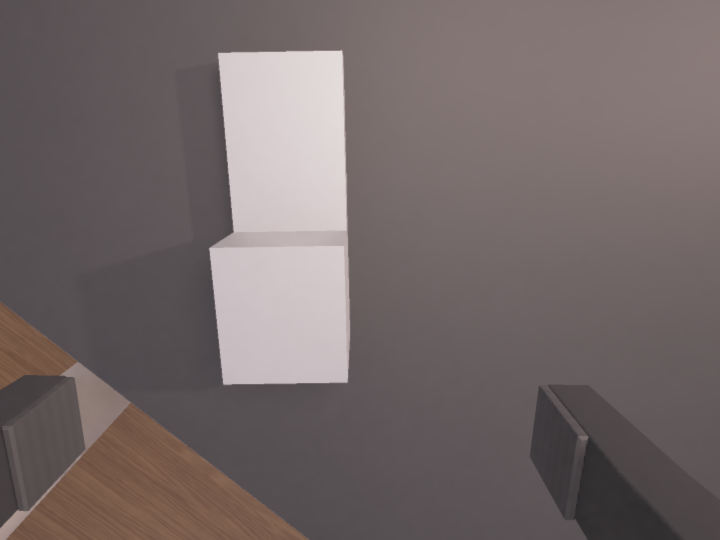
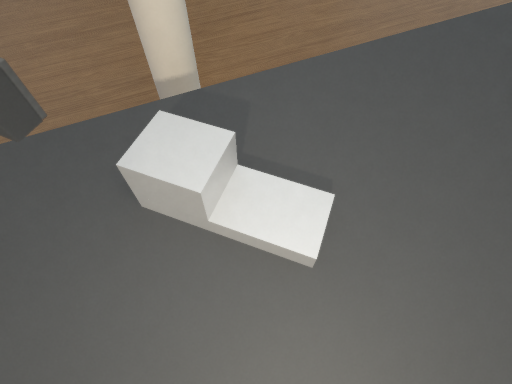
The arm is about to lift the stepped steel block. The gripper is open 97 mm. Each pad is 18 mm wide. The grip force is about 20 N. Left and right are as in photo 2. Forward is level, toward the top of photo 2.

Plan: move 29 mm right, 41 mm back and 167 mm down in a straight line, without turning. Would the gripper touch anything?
Yes.
